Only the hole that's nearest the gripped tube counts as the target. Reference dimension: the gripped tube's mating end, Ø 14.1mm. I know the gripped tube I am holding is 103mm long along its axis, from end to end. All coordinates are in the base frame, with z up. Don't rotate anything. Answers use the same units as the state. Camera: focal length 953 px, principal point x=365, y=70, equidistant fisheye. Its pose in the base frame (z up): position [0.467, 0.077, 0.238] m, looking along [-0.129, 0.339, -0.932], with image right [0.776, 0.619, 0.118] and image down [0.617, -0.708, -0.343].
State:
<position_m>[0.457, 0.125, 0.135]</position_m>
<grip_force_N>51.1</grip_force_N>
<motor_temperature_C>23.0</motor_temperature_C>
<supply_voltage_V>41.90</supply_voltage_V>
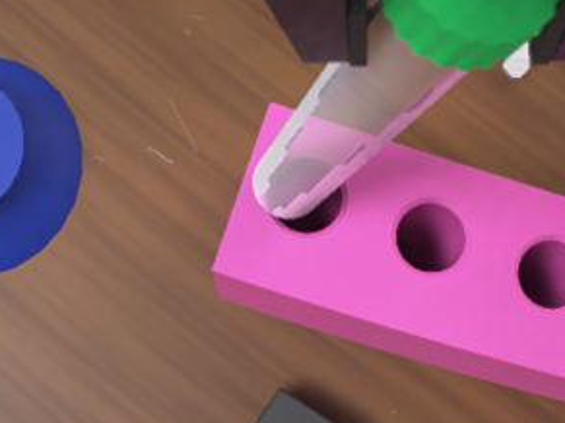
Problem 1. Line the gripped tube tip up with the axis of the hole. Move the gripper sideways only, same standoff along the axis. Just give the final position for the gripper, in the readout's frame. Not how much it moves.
[0.462, 0.126, 0.135]
